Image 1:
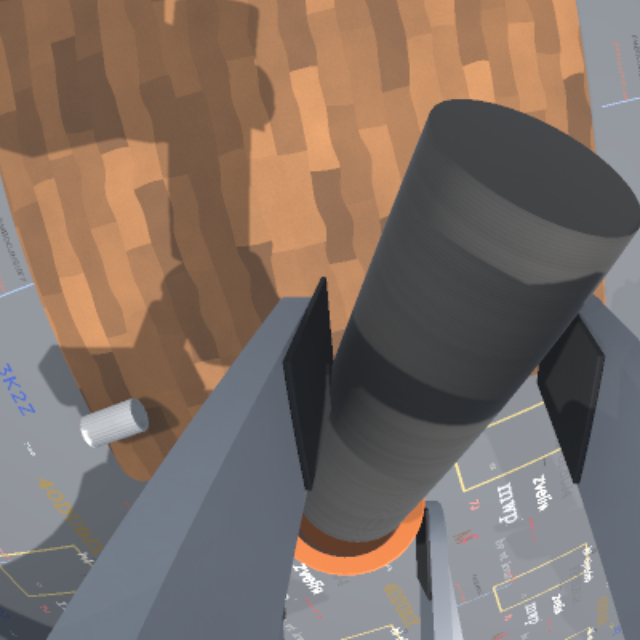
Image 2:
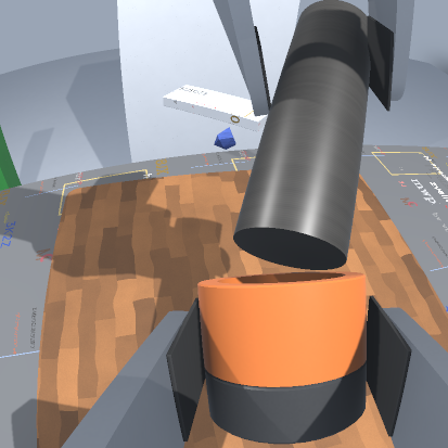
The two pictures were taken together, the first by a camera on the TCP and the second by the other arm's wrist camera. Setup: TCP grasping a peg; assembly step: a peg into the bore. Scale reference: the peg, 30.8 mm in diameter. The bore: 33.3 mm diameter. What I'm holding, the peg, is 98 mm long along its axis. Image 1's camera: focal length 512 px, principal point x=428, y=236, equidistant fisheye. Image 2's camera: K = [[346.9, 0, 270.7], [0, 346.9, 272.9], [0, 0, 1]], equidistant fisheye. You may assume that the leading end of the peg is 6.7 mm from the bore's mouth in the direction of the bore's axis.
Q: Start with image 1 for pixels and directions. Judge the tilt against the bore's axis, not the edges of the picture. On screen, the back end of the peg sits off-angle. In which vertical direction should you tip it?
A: Down
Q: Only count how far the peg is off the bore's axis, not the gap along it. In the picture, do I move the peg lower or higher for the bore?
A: Move it lower in the picture.
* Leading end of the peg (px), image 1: x=352, y=486
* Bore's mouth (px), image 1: x=343, y=497
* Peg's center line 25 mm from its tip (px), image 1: x=379, y=442
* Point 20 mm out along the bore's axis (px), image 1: x=340, y=489
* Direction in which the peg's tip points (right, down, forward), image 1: [-0.35, 0.75, 0.56]
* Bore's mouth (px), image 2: x=281, y=277
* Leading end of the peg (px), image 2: x=289, y=251
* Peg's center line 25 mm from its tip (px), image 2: x=306, y=172
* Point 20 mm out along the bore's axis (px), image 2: x=277, y=201
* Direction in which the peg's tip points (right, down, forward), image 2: [-0.22, 0.95, -0.23]
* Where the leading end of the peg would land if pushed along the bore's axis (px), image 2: x=290, y=276
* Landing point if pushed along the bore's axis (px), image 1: x=353, y=489
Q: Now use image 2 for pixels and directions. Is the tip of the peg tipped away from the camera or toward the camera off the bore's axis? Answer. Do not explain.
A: Toward
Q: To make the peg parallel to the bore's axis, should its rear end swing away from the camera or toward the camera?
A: Toward
